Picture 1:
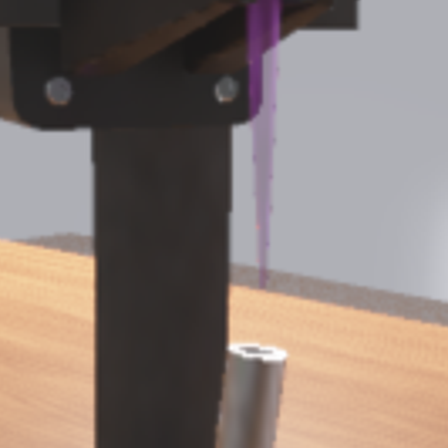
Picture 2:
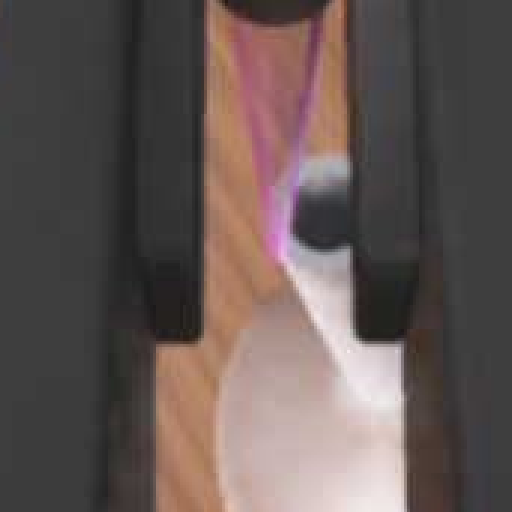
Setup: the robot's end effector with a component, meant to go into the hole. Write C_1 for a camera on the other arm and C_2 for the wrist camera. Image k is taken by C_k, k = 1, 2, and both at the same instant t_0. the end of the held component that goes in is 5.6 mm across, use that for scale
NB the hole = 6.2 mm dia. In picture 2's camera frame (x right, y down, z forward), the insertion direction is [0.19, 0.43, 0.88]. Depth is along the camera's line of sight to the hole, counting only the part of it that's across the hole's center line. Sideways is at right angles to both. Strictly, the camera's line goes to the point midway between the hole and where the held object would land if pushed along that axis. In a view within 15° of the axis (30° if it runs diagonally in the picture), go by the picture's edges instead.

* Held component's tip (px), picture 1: (263, 287)
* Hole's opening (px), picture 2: (327, 213)
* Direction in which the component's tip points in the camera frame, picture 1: [-0.01, 0.96, 0.26]
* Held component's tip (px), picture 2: (277, 255)
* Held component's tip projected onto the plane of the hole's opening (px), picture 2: (296, 290)
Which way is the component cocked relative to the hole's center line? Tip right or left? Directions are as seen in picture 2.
Left
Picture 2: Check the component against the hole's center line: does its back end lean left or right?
Right
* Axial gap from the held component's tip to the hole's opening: 9.4 mm
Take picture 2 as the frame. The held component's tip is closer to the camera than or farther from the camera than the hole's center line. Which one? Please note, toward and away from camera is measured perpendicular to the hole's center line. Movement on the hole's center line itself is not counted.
Closer
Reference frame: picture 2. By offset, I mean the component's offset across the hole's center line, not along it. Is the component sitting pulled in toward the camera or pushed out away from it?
Pulled in toward the camera, 4.4 mm.
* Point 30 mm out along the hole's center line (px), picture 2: (263, 66)
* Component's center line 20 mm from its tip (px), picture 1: (263, 162)
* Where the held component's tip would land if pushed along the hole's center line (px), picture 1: (255, 343)
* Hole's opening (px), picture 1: (257, 351)
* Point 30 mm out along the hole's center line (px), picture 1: (283, 159)
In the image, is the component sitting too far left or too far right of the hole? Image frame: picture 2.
Left
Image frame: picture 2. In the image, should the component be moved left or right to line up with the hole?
Right
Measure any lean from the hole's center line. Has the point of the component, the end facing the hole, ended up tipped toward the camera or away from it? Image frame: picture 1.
Away from it
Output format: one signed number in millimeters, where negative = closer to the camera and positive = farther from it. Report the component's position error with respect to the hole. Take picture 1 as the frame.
6.3
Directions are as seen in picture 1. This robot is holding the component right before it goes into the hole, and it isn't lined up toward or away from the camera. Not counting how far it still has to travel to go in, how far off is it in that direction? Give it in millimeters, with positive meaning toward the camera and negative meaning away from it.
-6.3 mm
